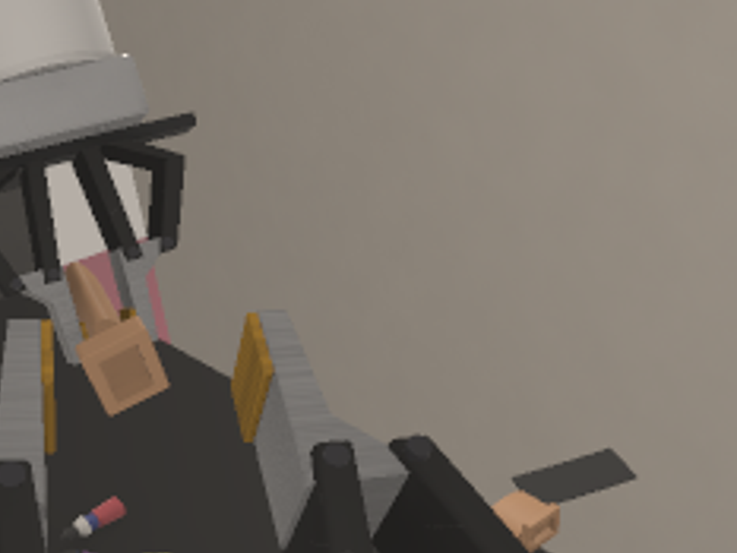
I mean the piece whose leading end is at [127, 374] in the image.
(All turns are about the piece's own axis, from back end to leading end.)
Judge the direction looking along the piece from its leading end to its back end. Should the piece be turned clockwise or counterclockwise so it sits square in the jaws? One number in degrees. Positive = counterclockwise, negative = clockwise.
-13
